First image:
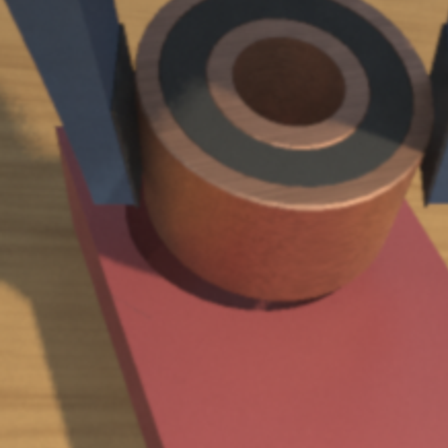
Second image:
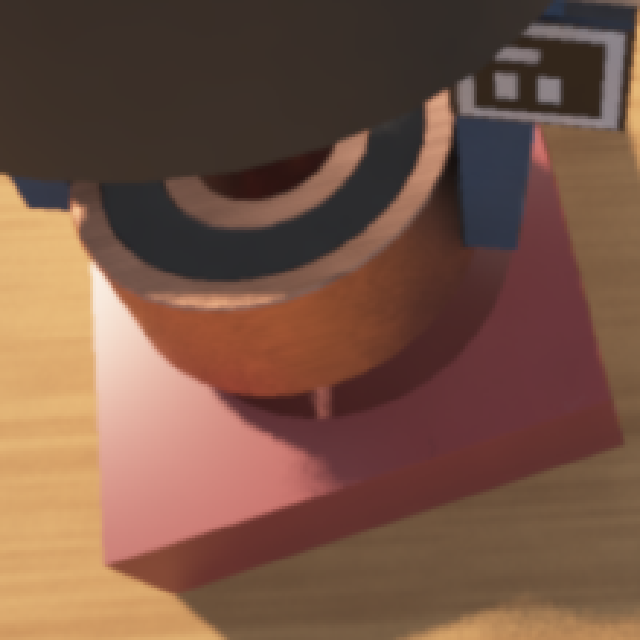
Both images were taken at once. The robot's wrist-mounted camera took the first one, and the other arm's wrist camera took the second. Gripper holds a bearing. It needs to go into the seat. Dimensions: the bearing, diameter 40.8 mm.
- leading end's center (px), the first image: (270, 192)
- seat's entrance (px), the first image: (249, 217)
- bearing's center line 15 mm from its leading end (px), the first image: (284, 108)
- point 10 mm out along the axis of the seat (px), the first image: (255, 162)
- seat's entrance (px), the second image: (346, 248)
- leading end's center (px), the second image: (309, 234)
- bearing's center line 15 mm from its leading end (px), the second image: (276, 162)
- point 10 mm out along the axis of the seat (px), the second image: (323, 216)
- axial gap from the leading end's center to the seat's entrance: 0.50 cm
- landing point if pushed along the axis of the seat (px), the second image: (321, 250)
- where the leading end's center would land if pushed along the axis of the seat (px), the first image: (266, 218)

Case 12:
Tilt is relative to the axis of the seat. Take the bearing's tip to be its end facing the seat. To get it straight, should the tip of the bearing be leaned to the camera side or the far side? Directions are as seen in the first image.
Lean it 9° to the camera side.

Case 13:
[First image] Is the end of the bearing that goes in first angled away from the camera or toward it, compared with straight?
away

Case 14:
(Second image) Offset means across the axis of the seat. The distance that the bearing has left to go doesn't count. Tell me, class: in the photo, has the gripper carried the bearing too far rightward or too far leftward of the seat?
It has carried it too far leftward.

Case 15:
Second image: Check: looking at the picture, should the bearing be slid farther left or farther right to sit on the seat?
Farther right
